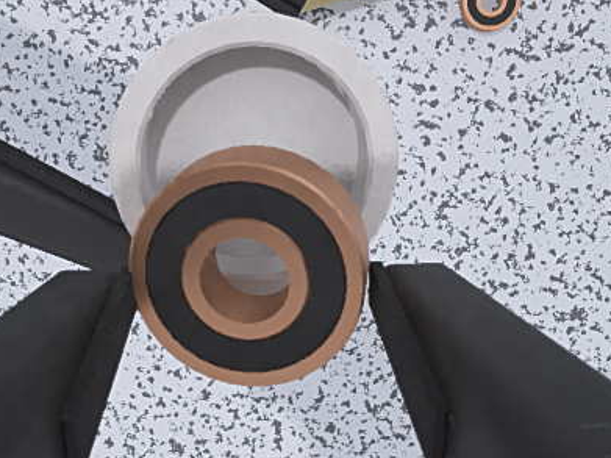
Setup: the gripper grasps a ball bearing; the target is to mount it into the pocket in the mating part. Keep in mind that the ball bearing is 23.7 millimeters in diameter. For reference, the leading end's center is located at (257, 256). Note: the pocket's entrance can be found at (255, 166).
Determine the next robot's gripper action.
Tilt the ball bearing's rear end 12 degrees right and 4 degrees up in the image, pivoting on its leading end. Shift the ball bearing 8.9 mm up in the image. Then guide it straight in.
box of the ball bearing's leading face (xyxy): [149, 145, 369, 355]
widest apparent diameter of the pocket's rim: 230 px
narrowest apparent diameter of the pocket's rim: 228 px
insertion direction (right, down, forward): [-0.05, -0.32, 0.95]
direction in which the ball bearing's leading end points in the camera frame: [0.17, -0.39, 0.90]

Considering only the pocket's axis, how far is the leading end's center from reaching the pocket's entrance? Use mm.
Hard to tell from nearly end-on: probably 0 to 9 mm. A look from the side would settle it.
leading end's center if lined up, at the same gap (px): (256, 172)
